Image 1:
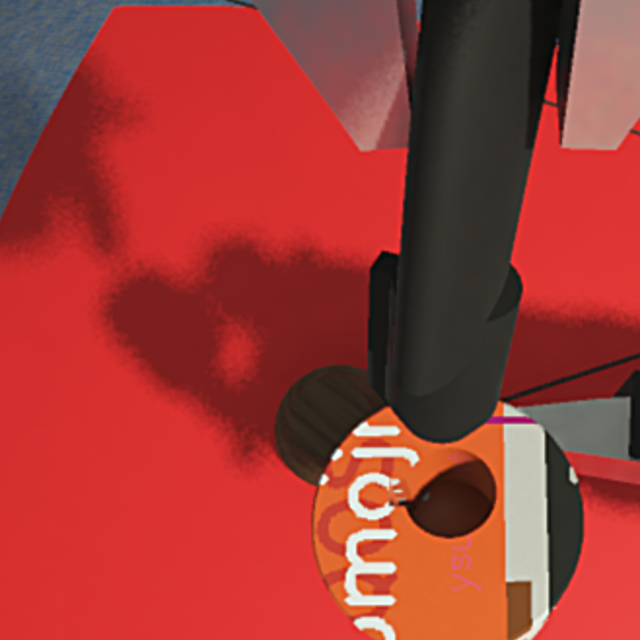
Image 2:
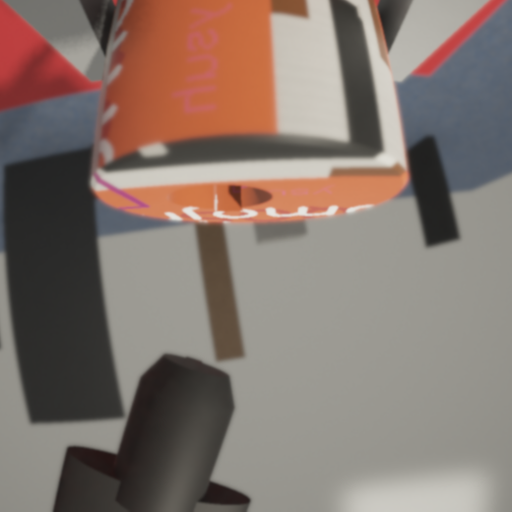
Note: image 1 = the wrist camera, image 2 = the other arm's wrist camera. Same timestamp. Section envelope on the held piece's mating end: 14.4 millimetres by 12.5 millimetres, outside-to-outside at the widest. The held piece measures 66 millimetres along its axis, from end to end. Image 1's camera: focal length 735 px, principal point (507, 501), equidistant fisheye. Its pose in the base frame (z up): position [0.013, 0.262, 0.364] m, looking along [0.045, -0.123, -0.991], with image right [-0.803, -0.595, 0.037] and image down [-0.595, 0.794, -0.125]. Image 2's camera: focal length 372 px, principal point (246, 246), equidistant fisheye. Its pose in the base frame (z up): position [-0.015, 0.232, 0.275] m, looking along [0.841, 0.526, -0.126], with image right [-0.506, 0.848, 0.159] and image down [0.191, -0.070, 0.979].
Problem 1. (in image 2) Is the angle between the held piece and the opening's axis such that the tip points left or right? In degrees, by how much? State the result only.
Right, 19 degrees
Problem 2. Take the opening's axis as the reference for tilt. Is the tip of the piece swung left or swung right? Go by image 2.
It's swung right.
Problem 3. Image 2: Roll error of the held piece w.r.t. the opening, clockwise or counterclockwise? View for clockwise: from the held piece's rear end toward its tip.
Clockwise
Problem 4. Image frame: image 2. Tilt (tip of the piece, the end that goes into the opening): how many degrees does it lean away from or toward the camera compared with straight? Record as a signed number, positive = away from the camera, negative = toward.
4°
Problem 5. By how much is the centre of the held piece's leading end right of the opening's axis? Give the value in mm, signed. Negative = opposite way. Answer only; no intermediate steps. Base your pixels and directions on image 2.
-3.2
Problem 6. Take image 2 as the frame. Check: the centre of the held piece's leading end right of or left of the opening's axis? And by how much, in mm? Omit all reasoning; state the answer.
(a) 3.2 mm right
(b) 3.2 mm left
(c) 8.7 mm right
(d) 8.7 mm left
b
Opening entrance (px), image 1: (449, 492)
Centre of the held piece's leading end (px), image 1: (439, 413)
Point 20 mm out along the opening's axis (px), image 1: (440, 443)
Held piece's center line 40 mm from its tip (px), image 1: (487, 81)
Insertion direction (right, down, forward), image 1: [-0.02, 0.27, 0.96]
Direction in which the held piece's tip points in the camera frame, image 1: [-0.15, 0.55, 0.82]
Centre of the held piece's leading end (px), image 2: (196, 365)
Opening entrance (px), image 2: (219, 198)
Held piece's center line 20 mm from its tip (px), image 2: (153, 498)
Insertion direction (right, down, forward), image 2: [-0.02, -0.99, 0.10]
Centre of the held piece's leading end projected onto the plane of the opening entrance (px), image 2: (194, 199)
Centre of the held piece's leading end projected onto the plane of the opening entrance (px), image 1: (449, 469)
